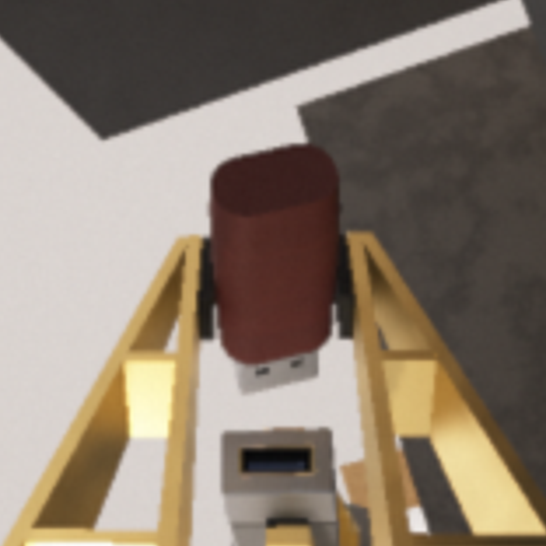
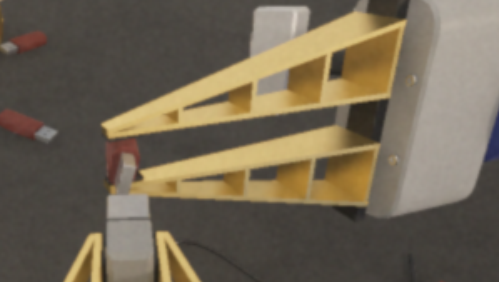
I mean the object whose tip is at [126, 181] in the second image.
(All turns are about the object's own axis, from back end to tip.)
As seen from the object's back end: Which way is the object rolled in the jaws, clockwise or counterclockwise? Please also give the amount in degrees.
counterclockwise, 15.4 degrees
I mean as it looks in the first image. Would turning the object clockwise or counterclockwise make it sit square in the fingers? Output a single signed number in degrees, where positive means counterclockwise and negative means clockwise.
-15.4
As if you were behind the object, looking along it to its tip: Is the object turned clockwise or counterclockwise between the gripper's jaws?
counterclockwise
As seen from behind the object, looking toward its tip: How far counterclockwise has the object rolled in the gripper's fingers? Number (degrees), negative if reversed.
+15.4
